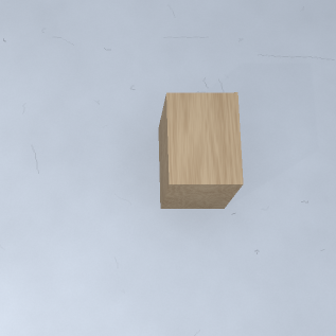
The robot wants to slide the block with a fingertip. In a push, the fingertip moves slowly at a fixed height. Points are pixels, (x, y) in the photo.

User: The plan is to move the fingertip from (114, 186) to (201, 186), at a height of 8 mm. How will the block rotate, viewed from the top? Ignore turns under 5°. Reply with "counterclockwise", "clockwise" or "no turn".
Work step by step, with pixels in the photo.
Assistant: In the photo, it goes mostly right.
The center of mass is at (197, 153). Projected to the push's height, it's at (192, 164).
The push's line passes below the center of mass.
Pushing right, below the center of mass, turns it counterclockwise.
Answer: counterclockwise
